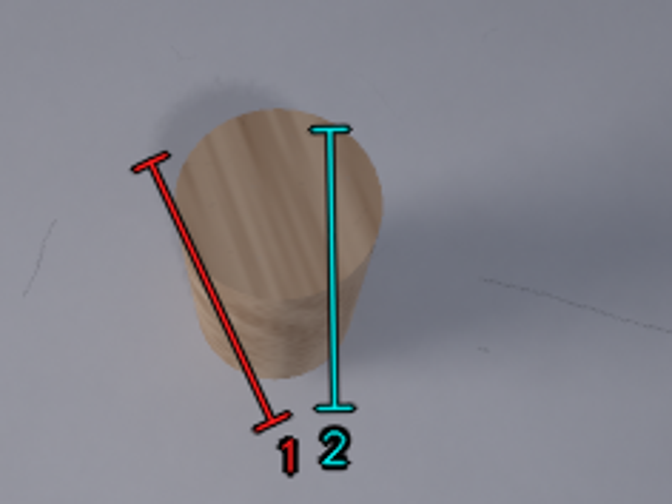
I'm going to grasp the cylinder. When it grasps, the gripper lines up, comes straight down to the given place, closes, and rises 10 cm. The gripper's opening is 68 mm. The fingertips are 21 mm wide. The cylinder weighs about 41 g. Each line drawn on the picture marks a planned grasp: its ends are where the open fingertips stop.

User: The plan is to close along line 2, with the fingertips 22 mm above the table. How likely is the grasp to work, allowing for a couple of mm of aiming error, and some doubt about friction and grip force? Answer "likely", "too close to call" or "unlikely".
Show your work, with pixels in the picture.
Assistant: Open fingertips: [334, 408] and [330, 129]
Way in: clear.
The fingers overlap it by 34 mm from their tips.
Width at the pads: 38 mm
Once gripped, the pads press on it about 5° from head-on.
Weight: about 41 g
Center of mass: [276, 260], 13 mm horizontally from the middle of where it's gripped
The pads can hold that.
Answer: likely
